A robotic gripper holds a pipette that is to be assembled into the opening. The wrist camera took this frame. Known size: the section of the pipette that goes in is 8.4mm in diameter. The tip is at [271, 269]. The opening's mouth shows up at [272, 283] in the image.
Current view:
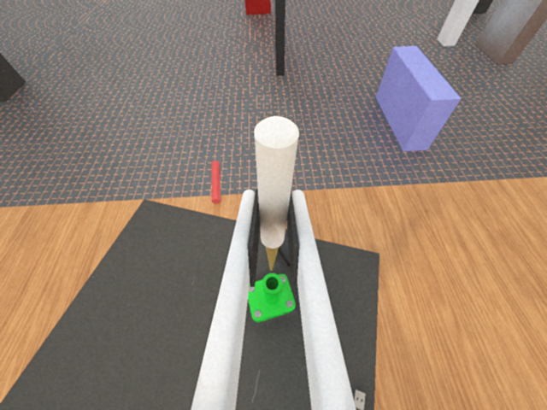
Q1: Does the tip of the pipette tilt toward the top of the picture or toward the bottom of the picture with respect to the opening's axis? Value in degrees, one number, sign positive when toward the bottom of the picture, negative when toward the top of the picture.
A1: 1.8
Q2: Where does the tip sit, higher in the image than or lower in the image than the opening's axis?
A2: higher
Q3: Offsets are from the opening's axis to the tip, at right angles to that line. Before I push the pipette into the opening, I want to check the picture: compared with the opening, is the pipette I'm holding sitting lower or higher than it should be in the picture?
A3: higher
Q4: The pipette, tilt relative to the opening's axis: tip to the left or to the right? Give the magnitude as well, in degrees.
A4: 1.1° left
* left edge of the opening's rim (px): [265, 283]
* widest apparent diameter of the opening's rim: 13 px
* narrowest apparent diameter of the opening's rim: 13 px
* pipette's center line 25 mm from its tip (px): [271, 257]
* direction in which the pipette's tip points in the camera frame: [-0.02, 0.52, 0.85]
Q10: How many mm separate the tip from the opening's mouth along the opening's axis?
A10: Hard to tell when looking along the axis: about 5 to 24 mm. A look from the side would settle it.
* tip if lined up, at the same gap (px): [272, 279]
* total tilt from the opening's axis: 2.1°
